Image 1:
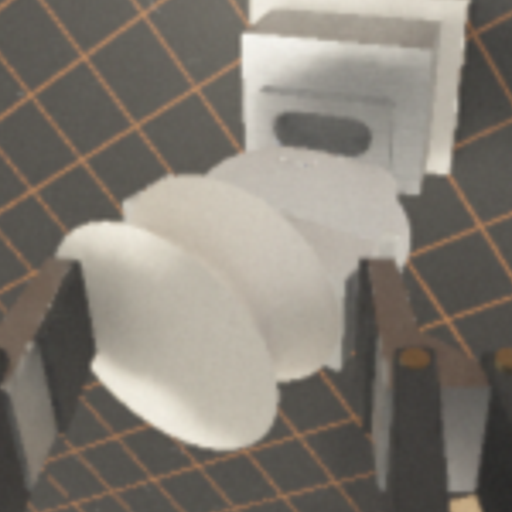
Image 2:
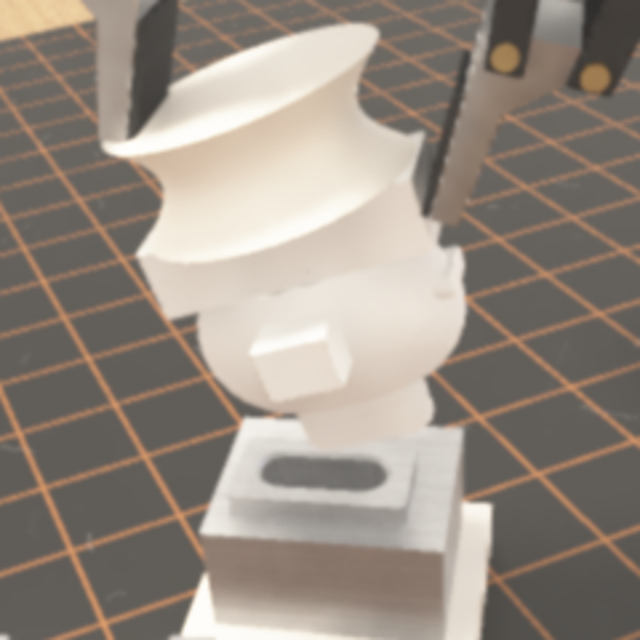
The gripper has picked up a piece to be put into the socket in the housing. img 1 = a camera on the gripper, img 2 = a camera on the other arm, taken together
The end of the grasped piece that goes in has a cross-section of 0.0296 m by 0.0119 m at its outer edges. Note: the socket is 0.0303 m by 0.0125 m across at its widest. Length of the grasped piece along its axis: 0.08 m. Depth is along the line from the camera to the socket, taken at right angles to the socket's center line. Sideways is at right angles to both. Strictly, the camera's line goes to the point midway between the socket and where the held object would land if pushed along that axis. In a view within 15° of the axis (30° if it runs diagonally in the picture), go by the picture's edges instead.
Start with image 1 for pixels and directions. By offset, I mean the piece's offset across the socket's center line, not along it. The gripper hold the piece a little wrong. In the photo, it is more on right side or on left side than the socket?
Right side

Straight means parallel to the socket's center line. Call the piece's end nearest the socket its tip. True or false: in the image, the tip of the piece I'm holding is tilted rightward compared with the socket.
True

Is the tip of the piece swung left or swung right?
It's swung right.
